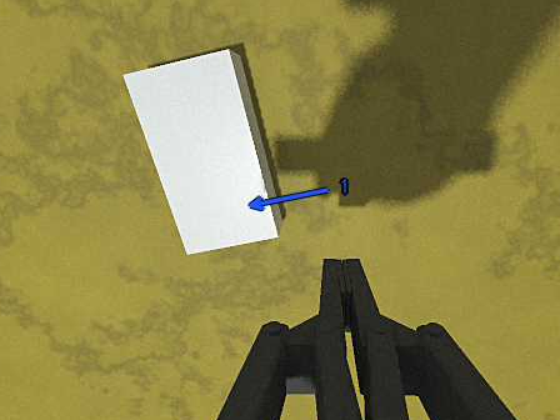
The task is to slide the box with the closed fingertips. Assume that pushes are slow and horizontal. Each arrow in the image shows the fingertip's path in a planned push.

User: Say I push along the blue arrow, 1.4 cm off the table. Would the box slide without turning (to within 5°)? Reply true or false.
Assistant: false
